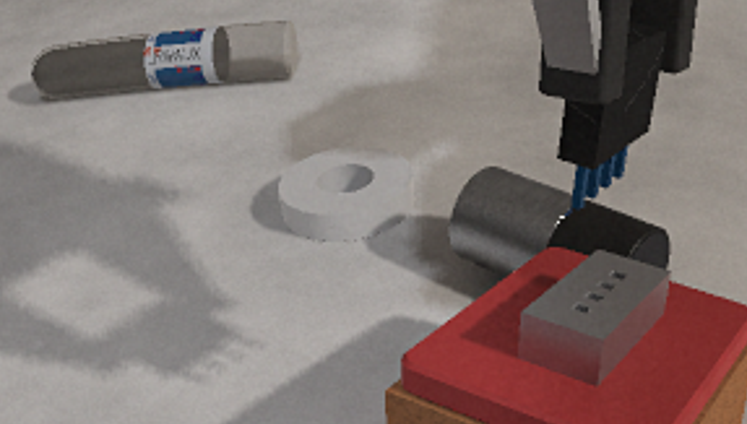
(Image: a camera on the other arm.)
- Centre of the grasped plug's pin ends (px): [597, 190]
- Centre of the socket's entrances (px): [600, 290]
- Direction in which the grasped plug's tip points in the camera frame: [-0.12, 0.80, 0.58]
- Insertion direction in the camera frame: [-0.09, 0.84, 0.53]
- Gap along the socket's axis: 20.0 mm
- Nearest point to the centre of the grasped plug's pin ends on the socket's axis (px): [614, 183]
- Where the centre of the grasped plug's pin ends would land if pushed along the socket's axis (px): [584, 299]
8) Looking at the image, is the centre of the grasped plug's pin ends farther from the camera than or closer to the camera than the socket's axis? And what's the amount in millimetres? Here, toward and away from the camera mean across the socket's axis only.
Closer, 4.2 mm
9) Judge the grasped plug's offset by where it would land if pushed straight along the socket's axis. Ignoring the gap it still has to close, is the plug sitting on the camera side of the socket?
Yes
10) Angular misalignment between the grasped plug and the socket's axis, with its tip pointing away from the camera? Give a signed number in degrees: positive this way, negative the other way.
+3
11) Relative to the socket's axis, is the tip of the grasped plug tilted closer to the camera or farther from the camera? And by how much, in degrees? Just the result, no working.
Farther, 3°
